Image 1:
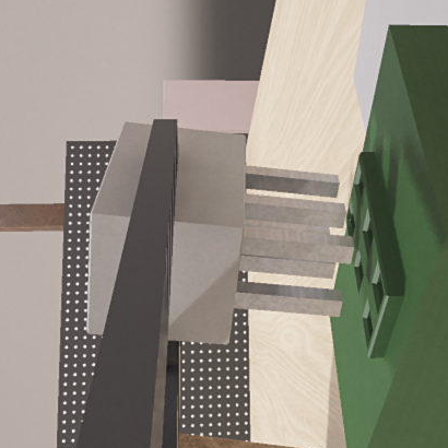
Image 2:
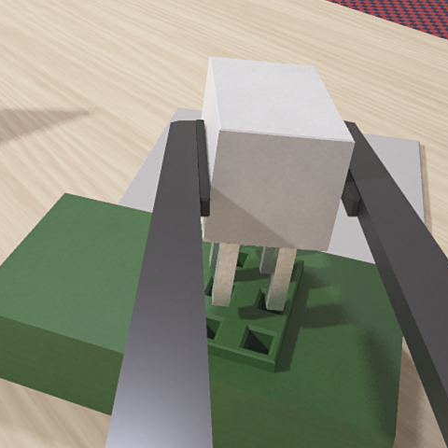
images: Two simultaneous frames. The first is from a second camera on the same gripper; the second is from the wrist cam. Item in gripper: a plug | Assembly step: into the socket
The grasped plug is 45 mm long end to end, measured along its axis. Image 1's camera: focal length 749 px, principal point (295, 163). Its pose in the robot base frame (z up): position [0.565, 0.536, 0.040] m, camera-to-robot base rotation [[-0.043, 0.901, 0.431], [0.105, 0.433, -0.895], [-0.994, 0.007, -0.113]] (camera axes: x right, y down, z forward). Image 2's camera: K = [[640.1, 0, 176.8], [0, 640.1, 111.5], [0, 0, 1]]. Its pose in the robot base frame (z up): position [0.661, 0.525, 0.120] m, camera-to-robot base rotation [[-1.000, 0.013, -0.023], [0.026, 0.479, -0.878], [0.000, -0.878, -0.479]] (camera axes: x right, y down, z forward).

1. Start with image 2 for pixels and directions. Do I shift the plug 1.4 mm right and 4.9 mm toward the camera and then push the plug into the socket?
Not yet. Tilt the plug's back end 5.3 deg left and 3.7 deg toward the camera, pivoting on its tip. Twist it 20.2 deg clockwise, as seen from its back end. Then make that move, and push it straight in.
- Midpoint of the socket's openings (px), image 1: (363, 252)
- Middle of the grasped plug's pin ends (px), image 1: (338, 241)
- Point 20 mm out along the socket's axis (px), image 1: (259, 254)
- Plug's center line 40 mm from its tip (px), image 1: (135, 222)
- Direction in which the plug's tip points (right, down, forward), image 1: [0.99, 0.11, 0.11]
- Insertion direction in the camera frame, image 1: [0.99, -0.01, 0.11]
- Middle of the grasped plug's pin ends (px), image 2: (242, 266)
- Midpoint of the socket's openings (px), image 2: (246, 294)
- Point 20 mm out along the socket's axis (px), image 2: (250, 226)
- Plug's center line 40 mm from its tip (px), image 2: (269, 116)
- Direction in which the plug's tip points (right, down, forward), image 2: [-0.10, 0.90, 0.43]
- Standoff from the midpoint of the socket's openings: 3.9 mm
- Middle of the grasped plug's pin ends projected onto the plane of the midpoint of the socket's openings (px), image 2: (241, 279)
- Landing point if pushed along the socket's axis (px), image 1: (358, 241)
